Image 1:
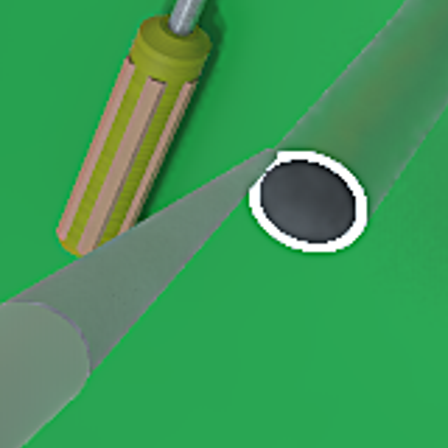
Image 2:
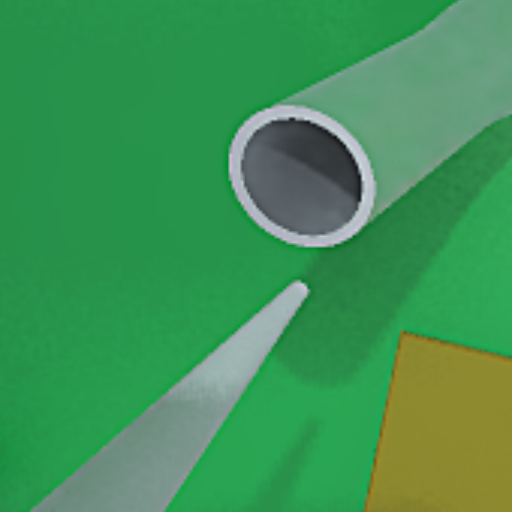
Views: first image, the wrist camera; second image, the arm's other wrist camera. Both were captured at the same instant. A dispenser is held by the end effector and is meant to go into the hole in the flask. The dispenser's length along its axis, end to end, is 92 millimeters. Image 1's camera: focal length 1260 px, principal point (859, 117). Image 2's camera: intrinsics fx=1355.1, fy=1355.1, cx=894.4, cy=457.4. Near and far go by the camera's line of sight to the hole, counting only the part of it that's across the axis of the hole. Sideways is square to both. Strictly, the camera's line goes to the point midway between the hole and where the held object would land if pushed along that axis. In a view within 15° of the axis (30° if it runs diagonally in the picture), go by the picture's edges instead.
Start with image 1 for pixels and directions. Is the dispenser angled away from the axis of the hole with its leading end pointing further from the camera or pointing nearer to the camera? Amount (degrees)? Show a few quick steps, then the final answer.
If it were straight, the dispenser would be seen about 37° from end-on
It's seen about 28° from end-on
Its tail end leans 37 - 28 = 9° nearer to the camera, so its leading end points further from the camera
Answer: Further, 9°
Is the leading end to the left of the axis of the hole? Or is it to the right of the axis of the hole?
Left
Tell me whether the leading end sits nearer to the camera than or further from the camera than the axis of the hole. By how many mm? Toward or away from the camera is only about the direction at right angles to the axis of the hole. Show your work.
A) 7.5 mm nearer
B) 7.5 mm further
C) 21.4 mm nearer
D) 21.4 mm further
Image 1: leading end at (270, 155), hole at (308, 202)
Image 2: leading end at (299, 289), hole at (302, 178)
Let g be the gap along the axis, d the offset away from image 1's camera, and s the offset to the right in image 1
s ≈ -7.3 mm
In image 1 it looks -2.2 mm out along the axis: 0.61 g + 0.79 d + 0.03 s = -2.2
In image 2 it looks 7.5 mm out along the axis: 0.46 g - 0.85 d + 0.26 s = 7.5
Solving: g = 6.5 mm, d = -7.5 mm
Answer: A
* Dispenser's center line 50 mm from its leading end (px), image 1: (44, 342)
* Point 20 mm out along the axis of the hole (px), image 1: (241, 287)
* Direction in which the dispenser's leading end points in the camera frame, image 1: [-0.06, -0.29, 0.95]
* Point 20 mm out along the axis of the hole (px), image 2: (219, 231)
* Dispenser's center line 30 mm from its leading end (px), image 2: (159, 448)
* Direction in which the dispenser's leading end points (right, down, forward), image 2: [0.06, -0.57, 0.82]
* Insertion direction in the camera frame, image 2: [0.00, -0.44, 0.90]
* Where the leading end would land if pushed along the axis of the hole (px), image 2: (321, 270)
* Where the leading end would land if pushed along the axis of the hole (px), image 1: (290, 132)
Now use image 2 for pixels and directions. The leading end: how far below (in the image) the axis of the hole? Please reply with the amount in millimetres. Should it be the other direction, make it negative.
10.4
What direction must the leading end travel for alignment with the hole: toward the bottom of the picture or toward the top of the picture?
Up
